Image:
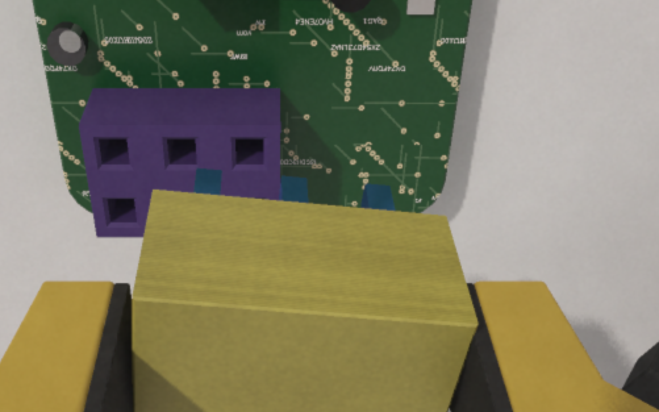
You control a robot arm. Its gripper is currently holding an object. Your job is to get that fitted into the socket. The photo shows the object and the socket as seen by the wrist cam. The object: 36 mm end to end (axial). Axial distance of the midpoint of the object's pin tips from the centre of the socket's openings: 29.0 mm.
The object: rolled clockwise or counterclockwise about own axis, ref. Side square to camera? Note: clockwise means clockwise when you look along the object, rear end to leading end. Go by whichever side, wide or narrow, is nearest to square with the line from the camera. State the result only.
Clockwise
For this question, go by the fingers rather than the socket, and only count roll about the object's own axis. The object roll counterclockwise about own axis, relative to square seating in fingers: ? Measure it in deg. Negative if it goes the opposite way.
-6
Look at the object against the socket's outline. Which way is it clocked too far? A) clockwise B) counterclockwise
A
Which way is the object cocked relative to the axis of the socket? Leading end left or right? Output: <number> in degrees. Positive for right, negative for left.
0
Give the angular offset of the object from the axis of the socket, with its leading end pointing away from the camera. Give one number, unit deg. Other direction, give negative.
-1
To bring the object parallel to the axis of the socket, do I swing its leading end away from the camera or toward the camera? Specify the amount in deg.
1° away
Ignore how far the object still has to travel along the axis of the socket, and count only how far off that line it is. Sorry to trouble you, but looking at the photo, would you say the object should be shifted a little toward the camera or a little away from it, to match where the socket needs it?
away
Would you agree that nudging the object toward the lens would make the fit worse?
Yes
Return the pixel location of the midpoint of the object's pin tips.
(287, 223)
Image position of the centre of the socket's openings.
(184, 184)
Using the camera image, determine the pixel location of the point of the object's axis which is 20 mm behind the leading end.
(290, 307)
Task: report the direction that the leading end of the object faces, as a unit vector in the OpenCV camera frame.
[-0.01, -0.66, 0.75]
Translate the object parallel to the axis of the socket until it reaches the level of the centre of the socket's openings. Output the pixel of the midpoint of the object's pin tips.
(285, 134)
